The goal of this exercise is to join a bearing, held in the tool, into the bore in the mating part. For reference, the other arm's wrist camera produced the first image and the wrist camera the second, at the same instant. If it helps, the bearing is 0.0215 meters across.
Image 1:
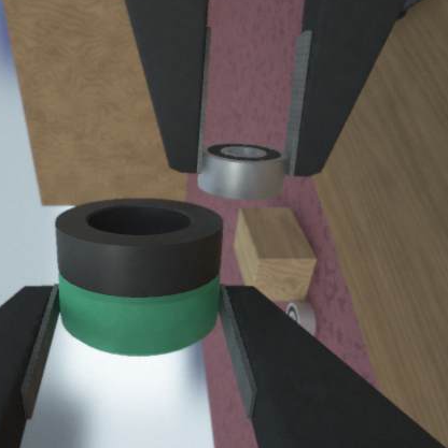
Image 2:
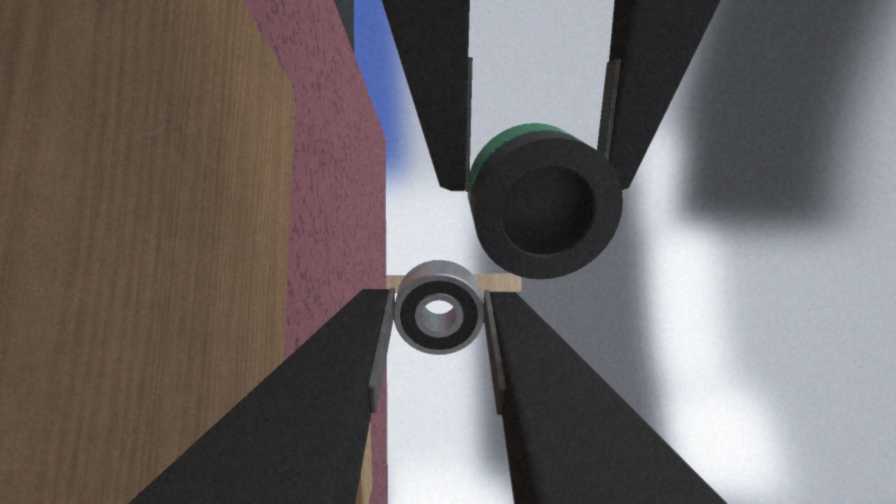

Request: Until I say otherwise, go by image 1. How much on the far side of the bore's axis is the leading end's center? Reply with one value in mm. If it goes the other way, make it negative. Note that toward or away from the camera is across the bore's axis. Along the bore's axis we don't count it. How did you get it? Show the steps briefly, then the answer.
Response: Image 1: leading end at (239, 186), bore at (139, 218)
Image 2: leading end at (439, 299), bore at (548, 213)
Let g be the gap along the axis, d the offset away from image 1's camera, and s the offset to the right in image 1
s ≈ 23.0 mm
In image 1 it looks 8.2 mm out along the axis: 0.96 g + 0.28 d - 0.03 s = 8.2
In image 2 it looks -34.2 mm across the axis (right is positive): -0.71 d - 0.7 s = -34.2
Solving: g = 1.8 mm, d = 25.5 mm
=> 25.5

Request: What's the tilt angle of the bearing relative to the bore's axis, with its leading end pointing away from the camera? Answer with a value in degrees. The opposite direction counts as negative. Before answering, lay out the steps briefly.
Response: If it were straight, the bearing would be seen about 78° from end-on
It's seen about 73° from end-on
Its tail end leans 78 - 73 = 5° toward the camera, so its leading end points away from the camera
=> 5

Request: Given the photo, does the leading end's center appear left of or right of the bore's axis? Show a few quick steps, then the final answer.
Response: Leading end at (239, 186), bore at (139, 218)
Gap along the axis ≈ 2.0 mm
Pushed straight in, it lands at (239, 193)
Its miss has a component of 97.6 px right
Scale that way ≈ 4.24 px/mm
Offset = 97.6 / 4.24 = 23.0 mm
=> right
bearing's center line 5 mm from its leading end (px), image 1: (241, 167)
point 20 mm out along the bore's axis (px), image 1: (139, 122)
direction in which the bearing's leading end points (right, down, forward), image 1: [-0.03, 0.91, 0.41]
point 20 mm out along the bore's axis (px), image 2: (572, 248)
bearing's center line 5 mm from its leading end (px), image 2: (439, 308)
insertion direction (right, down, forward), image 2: [-0.03, -0.42, 0.91]
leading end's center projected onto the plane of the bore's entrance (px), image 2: (439, 295)

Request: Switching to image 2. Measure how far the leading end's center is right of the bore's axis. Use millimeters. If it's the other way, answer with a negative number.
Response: -31.5

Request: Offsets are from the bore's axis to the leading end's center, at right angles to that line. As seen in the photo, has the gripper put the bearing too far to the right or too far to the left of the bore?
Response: It has put it too far to the left.
